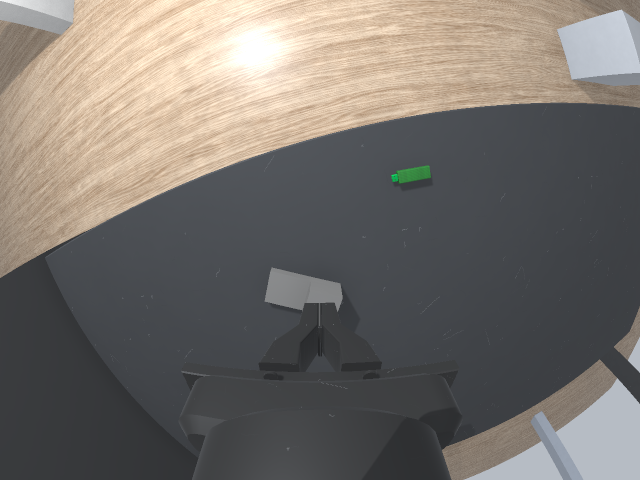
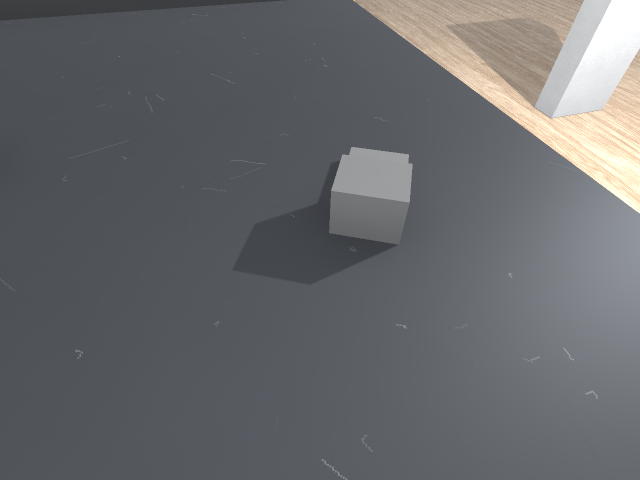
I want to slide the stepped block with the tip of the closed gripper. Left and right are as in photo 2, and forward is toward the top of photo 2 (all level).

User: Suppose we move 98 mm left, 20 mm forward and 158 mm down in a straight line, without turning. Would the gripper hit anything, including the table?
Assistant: Yes
